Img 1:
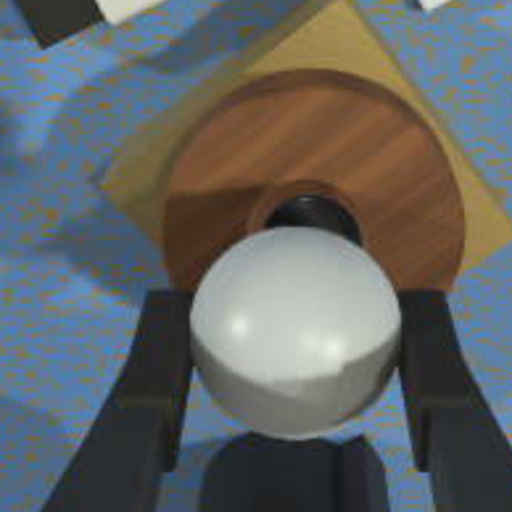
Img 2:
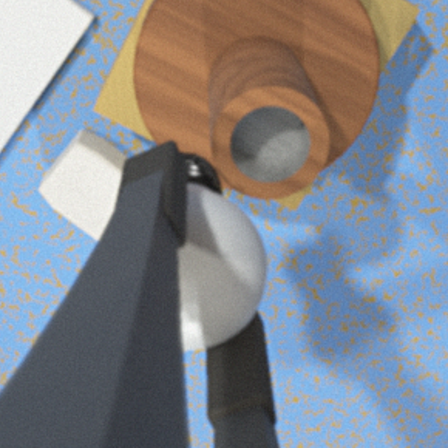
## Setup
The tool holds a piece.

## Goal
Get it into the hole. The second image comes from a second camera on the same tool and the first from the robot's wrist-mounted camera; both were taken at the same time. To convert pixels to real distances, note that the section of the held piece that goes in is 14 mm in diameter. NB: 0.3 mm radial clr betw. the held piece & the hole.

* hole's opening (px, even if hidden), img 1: [308, 340]
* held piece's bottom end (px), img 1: [311, 239]
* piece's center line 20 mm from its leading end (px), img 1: [301, 299]
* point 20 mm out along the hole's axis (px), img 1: [310, 408]
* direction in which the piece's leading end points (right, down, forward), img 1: [0.08, -0.43, 0.90]
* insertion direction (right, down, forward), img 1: [0.00, -0.43, 0.90]
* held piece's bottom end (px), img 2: [183, 185]
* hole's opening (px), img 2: [269, 144]
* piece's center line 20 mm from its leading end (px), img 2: [185, 239]
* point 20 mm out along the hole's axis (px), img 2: [279, 185]
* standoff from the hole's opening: 2.9 mm
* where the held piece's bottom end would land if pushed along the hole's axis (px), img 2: [183, 179]
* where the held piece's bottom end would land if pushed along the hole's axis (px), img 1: [311, 231]

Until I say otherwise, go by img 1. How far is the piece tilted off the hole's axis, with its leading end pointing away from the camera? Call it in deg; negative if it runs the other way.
0

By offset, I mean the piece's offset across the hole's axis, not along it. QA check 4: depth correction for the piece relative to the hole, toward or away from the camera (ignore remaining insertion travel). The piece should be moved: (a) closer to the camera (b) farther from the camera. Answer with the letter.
b

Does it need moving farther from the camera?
Yes.

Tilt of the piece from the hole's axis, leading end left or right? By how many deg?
4 degrees right

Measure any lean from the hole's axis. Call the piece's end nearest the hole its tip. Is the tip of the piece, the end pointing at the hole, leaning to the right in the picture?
Yes

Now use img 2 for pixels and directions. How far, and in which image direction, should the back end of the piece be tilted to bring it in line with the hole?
2° to the left

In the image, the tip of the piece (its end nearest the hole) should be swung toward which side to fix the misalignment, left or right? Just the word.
right

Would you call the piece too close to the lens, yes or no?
No

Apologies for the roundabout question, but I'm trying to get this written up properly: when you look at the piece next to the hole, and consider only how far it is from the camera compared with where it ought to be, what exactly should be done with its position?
Move it closer to the camera

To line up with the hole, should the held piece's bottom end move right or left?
right
